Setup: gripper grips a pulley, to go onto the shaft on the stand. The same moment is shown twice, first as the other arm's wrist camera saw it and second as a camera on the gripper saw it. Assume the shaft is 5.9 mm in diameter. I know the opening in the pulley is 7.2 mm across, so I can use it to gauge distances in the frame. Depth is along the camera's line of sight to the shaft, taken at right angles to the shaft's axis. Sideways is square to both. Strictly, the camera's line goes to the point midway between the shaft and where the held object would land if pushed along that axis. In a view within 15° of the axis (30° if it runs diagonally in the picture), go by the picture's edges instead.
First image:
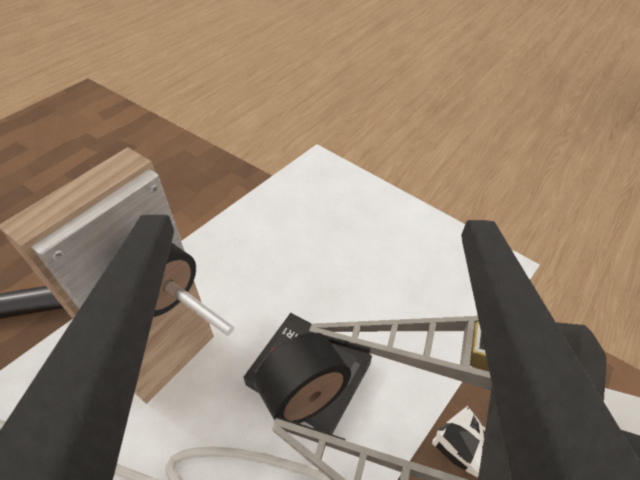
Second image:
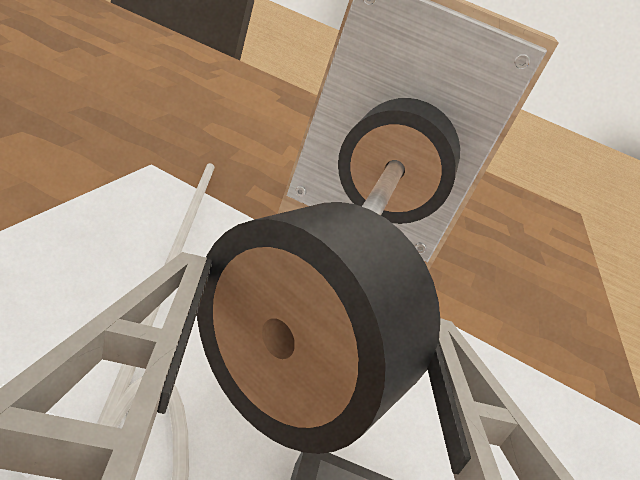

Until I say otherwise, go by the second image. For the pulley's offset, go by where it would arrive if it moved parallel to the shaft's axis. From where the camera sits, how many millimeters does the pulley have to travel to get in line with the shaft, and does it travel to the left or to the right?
5 mm, to the left
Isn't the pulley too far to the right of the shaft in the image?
Yes
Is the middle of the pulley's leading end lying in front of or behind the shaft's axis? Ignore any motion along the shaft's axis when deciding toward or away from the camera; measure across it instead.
In front
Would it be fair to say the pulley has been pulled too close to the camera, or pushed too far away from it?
pulled
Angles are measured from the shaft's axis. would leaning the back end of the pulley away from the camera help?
yes
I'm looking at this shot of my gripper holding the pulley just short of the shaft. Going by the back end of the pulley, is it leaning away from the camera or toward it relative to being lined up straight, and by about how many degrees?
Toward the camera, 4°
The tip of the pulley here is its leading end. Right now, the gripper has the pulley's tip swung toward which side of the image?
Right
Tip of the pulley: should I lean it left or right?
Left.
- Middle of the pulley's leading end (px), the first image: (291, 361)
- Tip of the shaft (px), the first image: (230, 331)
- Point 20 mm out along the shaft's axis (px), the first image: (259, 352)
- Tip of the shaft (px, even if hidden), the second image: (362, 227)
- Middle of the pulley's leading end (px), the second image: (345, 302)
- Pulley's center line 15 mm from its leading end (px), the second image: (299, 327)
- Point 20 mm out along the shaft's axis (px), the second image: (341, 264)
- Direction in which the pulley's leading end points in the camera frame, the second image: [0.58, -0.20, 0.79]
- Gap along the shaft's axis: 36 mm
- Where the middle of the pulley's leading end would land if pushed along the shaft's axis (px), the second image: (382, 225)
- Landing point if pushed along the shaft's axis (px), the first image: (235, 321)
